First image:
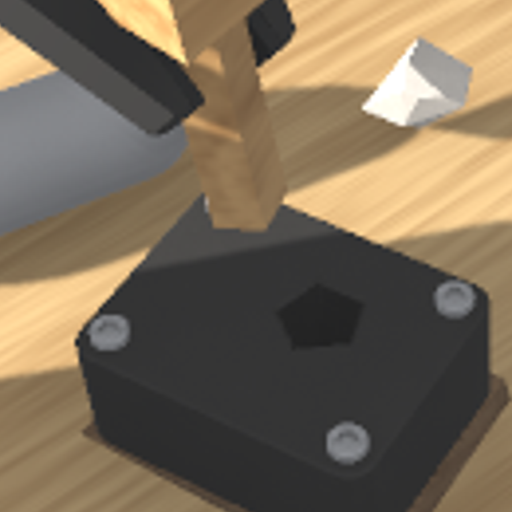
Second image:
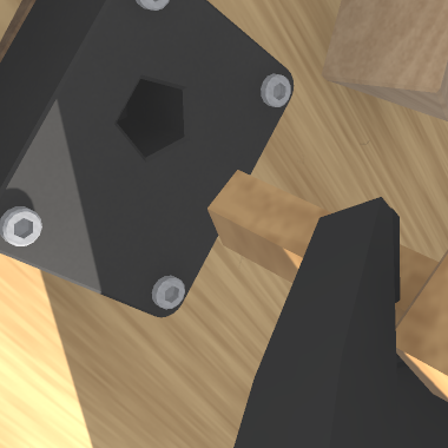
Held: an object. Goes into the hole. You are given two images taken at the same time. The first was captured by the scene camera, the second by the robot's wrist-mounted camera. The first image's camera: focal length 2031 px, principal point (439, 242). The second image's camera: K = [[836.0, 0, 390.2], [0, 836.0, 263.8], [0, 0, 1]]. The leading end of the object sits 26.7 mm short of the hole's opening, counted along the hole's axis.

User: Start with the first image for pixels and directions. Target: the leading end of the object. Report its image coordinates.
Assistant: (245, 202)

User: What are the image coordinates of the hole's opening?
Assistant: (320, 315)

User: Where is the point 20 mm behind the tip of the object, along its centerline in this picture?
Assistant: (221, 116)

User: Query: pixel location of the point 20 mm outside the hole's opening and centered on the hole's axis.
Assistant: (311, 233)

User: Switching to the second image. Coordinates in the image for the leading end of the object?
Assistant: (238, 207)

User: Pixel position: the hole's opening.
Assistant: (156, 118)

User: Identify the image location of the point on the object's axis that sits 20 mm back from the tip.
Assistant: (323, 249)

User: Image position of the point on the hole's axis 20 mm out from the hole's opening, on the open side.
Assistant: (221, 140)

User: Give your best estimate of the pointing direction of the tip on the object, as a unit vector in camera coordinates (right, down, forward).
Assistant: [-0.74, -0.36, 0.56]

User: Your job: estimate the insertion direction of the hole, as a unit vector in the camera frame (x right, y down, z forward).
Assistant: [-0.72, -0.29, 0.63]

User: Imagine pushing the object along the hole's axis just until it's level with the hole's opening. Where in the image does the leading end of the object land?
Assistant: (151, 170)

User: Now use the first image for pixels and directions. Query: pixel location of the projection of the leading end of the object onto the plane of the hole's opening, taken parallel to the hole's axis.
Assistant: (261, 313)

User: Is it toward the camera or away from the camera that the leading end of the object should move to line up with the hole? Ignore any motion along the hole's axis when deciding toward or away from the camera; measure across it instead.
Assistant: Toward

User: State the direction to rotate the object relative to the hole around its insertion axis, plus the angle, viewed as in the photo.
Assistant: counterclockwise, 11°

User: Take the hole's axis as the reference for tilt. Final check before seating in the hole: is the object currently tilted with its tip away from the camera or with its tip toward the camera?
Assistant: It is tilted with its tip 2° away from the camera.

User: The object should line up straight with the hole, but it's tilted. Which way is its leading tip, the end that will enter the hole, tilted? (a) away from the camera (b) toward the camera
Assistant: a

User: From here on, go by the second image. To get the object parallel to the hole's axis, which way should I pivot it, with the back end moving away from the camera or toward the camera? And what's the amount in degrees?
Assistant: 4 degrees toward

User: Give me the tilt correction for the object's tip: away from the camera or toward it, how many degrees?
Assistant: Away from the camera, 4°
